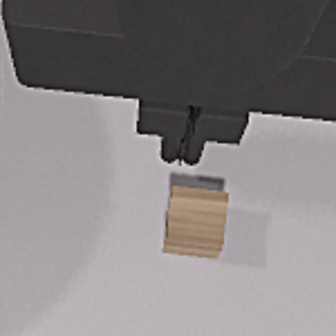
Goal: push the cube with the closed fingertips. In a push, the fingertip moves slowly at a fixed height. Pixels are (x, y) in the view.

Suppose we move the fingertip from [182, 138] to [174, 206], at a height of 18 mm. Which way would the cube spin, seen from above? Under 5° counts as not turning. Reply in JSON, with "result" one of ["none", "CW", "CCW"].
{"result": "CCW"}
